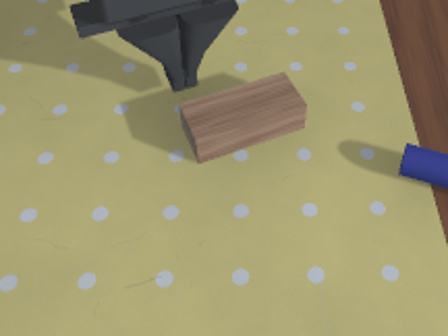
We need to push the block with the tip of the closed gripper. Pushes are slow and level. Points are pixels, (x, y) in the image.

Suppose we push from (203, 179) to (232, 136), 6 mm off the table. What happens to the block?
It slides, and turns clockwise by about 20° (seen from above).
